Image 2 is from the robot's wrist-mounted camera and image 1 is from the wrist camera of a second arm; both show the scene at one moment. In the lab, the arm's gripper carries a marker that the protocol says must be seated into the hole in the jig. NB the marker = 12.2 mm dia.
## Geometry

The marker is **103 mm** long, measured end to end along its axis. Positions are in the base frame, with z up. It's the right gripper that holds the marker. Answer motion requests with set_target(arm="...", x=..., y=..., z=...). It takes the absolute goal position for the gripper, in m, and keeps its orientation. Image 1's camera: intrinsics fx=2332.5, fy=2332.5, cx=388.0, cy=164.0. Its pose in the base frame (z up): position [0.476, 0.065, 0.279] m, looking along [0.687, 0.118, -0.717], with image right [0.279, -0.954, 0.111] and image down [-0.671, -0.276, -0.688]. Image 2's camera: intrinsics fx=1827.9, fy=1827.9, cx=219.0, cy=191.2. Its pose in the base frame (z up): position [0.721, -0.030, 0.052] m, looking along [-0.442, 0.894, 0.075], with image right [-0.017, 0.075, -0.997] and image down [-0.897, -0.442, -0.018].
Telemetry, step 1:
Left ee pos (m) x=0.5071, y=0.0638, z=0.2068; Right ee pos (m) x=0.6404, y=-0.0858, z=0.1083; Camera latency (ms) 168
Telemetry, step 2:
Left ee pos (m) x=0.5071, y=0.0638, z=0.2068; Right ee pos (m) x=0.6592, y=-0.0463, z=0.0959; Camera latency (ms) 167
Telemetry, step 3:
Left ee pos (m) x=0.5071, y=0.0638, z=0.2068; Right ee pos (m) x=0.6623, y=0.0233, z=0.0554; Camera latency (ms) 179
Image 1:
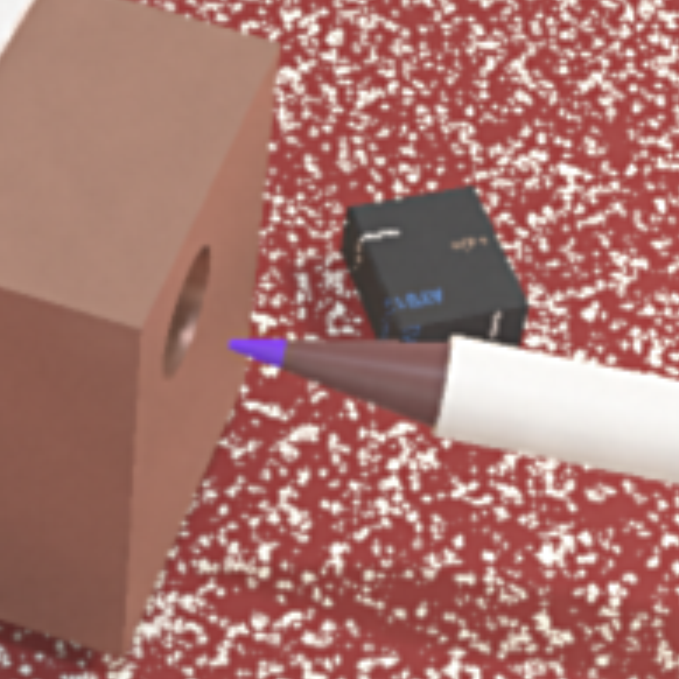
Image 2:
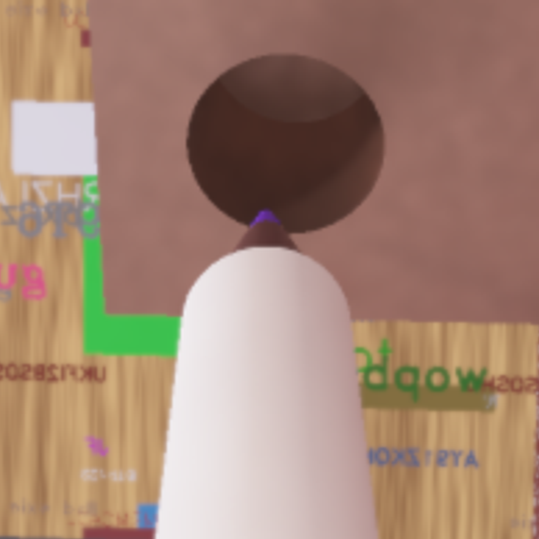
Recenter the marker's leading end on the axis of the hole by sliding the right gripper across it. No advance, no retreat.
set_target(arm="right", x=0.6660, y=0.0233, z=0.0540)

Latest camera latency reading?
179 ms
